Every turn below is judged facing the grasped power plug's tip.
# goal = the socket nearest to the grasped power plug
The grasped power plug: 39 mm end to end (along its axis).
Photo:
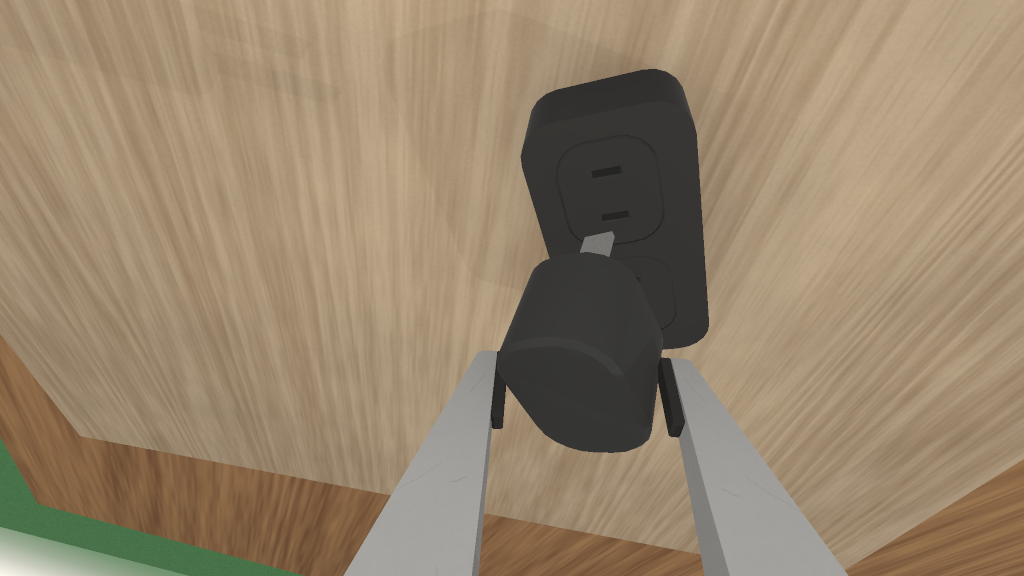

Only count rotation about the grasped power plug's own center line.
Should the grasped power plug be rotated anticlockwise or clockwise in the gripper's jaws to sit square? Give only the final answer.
Anticlockwise

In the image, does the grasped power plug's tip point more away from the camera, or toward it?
Away
